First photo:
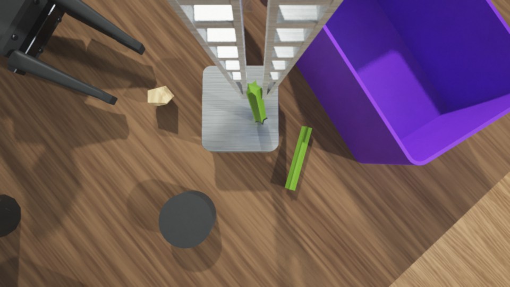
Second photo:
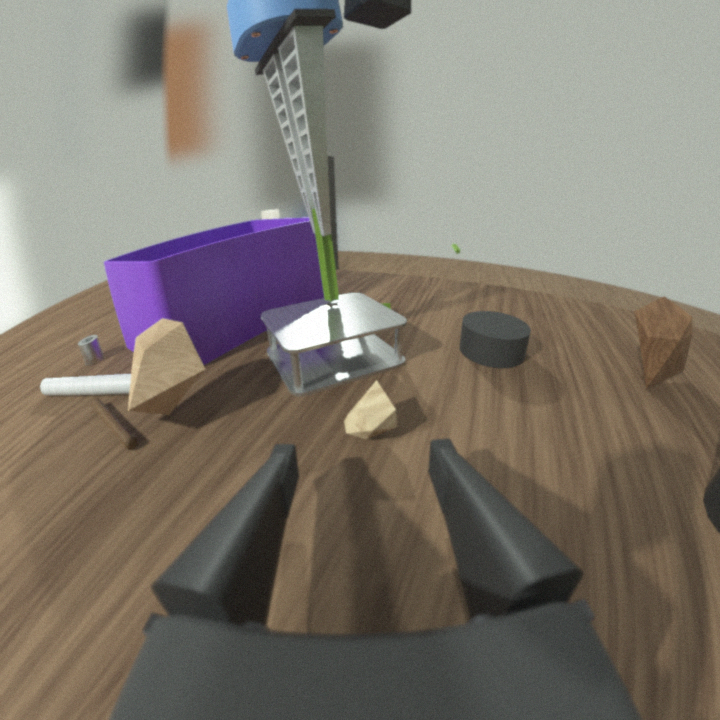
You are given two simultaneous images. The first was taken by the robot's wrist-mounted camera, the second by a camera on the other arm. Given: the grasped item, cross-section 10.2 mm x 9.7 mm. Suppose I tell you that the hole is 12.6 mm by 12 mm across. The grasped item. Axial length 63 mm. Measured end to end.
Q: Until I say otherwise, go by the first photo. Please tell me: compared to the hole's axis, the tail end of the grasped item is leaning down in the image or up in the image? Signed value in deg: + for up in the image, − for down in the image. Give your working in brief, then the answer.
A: Tip at (260, 117)
50 mm back along its center line: (255, 96)
If it were straight, that would be at (261, 103)
The difference has a component of 8.2 px up in the image
At about 1.49 px/mm, that's 8.2 / 1.49 = 5.5 mm
Its tail end leans asin(5.5 / 50) = 6° that way, so its tip points down in the image
=> 6
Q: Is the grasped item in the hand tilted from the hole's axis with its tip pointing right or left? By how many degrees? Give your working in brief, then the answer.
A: Tip at (260, 117)
50 mm back along its center line: (255, 96)
If it were straight, that would be at (261, 103)
The difference has a component of 6.8 px left
At about 1.51 px/mm, that's 6.8 / 1.51 = 4.5 mm
Its tail end leans asin(4.5 / 50) = 5° that way, so its tip points right
=> right, 5 degrees
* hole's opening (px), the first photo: (260, 118)
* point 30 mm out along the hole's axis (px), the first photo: (261, 111)
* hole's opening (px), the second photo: (332, 304)
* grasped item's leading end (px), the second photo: (332, 298)
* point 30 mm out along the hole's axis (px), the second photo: (329, 261)
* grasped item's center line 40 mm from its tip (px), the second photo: (325, 243)
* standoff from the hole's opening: 4.1 mm
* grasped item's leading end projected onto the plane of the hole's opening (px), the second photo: (332, 304)
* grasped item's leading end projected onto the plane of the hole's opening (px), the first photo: (260, 118)
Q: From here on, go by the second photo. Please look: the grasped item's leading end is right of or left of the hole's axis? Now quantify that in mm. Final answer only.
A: right, 0.6 mm
